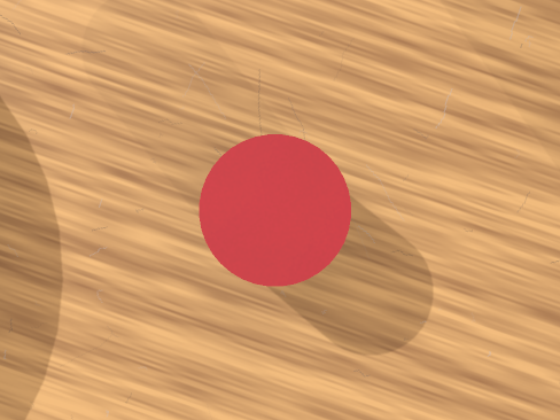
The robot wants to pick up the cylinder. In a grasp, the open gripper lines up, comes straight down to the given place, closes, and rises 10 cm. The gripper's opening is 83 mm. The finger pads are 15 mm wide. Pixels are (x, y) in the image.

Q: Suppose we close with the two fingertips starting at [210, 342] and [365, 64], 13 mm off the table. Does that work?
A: Yes.
